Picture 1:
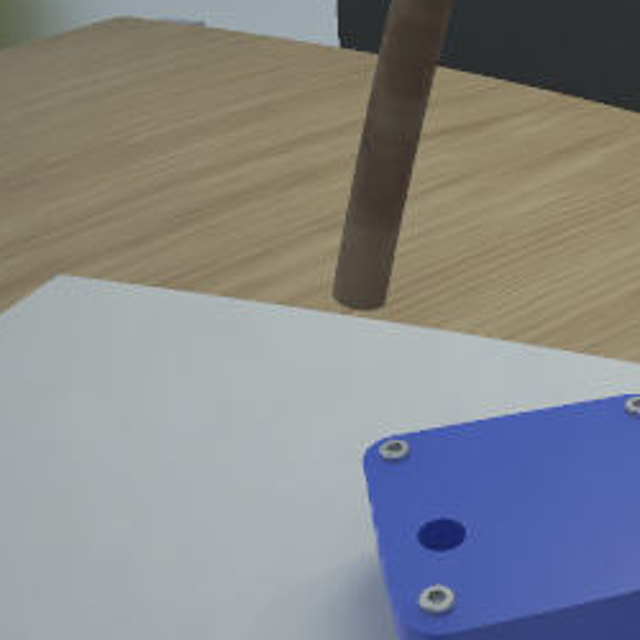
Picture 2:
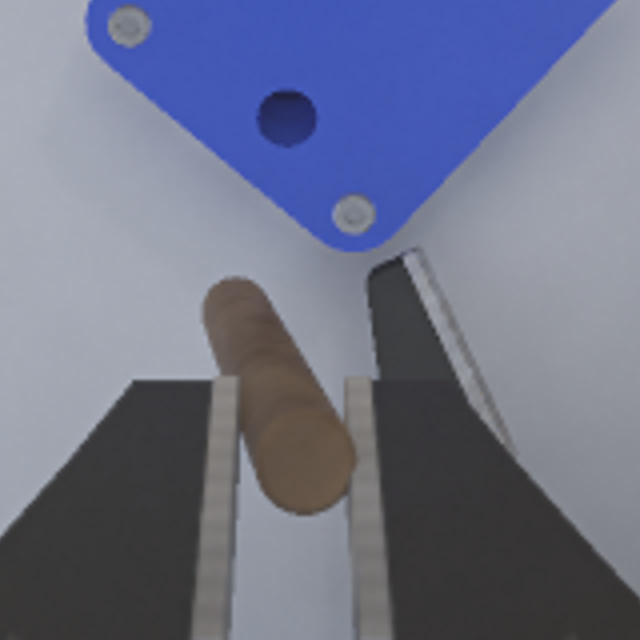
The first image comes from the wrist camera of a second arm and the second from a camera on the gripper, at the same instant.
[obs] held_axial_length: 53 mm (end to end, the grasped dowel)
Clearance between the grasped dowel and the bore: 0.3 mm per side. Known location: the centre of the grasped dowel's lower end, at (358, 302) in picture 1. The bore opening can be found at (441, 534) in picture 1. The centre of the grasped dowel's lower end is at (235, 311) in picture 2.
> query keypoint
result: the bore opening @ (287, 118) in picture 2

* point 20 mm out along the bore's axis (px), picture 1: (428, 419)
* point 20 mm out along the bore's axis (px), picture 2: (286, 183)
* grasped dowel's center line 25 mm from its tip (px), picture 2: (262, 368)
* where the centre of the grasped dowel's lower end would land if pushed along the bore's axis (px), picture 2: (246, 162)
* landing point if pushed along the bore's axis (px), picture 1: (393, 544)

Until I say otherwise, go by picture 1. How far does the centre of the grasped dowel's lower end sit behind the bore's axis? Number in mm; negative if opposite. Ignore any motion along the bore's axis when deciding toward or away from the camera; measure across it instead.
-0.6

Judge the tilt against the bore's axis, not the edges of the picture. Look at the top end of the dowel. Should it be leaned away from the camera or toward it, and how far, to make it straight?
Toward the camera, 7 degrees

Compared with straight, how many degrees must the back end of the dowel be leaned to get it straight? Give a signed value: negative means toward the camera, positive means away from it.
-7°

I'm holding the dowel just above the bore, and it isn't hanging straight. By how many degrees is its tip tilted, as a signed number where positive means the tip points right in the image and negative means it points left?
-16°

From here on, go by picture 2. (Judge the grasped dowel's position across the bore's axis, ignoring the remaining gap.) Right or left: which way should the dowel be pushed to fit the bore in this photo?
It should be pushed to the right.

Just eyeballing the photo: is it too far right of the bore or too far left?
It's too far left.
